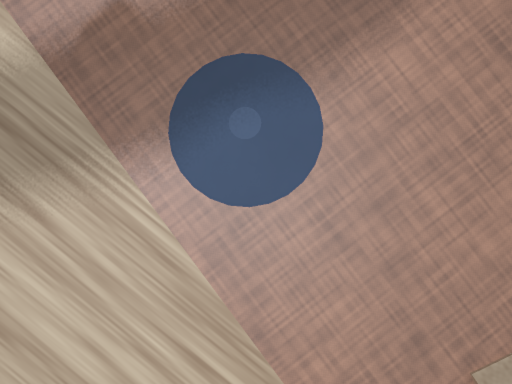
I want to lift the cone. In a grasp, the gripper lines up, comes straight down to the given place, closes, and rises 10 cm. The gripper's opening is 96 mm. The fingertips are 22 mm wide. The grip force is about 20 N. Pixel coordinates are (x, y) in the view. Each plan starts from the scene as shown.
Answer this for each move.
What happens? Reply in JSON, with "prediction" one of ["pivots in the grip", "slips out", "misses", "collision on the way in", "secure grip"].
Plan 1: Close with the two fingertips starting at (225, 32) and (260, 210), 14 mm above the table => {"prediction": "slips out"}
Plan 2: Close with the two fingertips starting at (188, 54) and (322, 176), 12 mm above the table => {"prediction": "slips out"}
